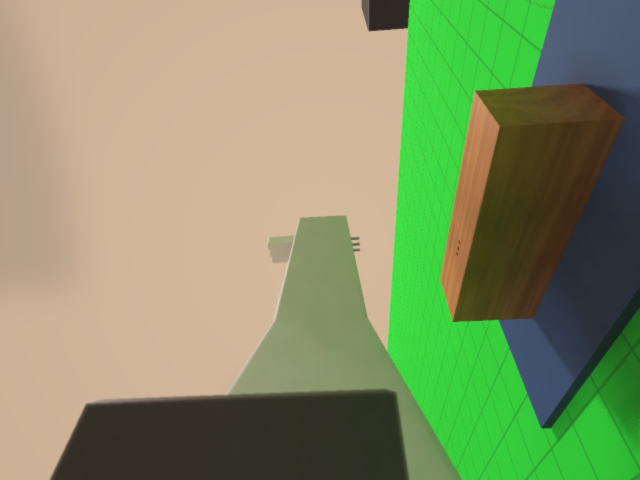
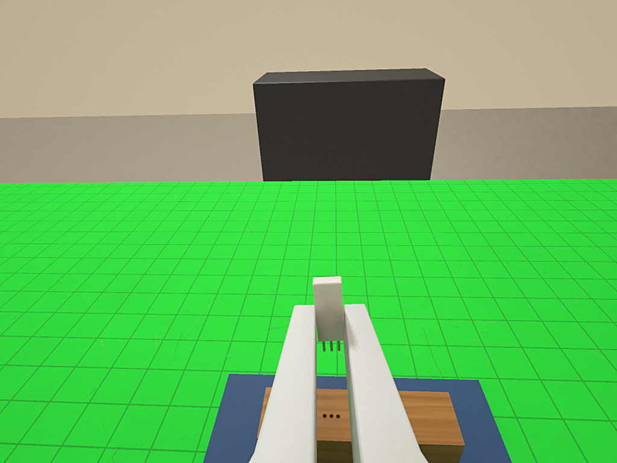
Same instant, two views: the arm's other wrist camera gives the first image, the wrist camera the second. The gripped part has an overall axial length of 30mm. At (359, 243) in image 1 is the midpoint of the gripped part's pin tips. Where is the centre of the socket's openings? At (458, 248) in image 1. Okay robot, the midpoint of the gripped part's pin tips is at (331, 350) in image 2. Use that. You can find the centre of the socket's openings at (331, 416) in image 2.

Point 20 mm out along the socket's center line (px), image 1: (395, 251)
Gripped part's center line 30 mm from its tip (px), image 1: (271, 250)
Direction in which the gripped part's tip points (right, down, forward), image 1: [0.99, -0.07, -0.09]
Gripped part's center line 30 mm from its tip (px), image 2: (327, 280)
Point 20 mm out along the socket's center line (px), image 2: (331, 382)
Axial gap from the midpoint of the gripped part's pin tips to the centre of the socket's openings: 31.3 mm
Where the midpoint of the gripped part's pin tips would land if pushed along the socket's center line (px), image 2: (331, 405)
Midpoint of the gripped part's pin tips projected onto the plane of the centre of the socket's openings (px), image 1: (454, 239)
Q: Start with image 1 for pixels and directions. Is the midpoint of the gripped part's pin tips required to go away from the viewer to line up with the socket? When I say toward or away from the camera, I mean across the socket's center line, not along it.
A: No
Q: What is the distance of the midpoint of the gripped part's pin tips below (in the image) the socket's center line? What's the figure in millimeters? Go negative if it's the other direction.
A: -3.1
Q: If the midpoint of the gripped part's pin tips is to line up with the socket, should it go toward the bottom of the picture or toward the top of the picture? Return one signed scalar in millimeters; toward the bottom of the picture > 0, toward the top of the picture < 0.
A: 3.1
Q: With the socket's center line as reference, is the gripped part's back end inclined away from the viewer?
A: Yes
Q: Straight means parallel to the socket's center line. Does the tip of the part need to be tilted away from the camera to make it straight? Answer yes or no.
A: yes
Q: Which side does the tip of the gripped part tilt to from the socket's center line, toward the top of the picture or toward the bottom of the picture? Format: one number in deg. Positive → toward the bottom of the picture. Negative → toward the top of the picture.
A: -1
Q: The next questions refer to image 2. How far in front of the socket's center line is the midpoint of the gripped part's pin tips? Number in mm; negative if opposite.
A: -4.4
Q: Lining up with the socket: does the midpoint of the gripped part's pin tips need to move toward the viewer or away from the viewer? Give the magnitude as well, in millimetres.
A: Toward, 4.4 mm
